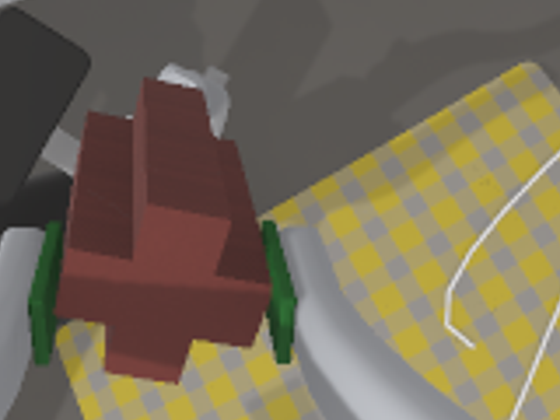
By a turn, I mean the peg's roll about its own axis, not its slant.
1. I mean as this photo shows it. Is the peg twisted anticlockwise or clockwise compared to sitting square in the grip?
clockwise

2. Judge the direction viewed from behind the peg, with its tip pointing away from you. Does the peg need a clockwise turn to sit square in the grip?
no
